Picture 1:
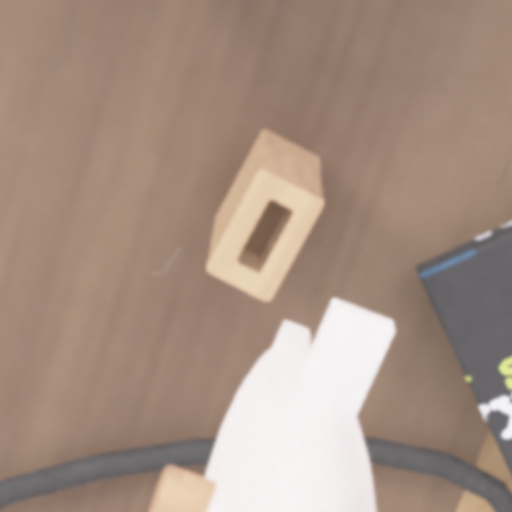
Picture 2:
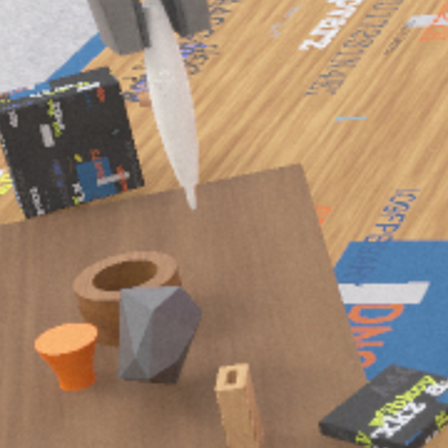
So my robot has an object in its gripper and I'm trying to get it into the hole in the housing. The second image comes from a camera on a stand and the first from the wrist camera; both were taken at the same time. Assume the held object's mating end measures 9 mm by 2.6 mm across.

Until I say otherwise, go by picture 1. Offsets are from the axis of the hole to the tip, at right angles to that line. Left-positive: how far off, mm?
-2 mm
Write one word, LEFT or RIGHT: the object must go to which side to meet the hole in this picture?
LEFT
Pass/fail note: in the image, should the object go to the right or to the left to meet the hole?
To the left
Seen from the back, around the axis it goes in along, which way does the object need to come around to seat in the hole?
Clockwise
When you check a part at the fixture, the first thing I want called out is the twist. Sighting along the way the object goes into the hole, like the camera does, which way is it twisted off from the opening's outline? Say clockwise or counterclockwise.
counterclockwise
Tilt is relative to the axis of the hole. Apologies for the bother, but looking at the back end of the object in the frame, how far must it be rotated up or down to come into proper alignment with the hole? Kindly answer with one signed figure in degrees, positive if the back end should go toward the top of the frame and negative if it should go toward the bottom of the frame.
+2°
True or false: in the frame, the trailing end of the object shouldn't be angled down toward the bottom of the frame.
True
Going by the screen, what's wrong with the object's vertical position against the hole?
It's high
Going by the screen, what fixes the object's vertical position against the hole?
Bring it lower
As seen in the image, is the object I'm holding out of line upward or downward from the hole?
upward
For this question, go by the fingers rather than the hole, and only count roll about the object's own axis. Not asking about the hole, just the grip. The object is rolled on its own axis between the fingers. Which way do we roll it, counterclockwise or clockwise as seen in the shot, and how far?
Counterclockwise, 22°
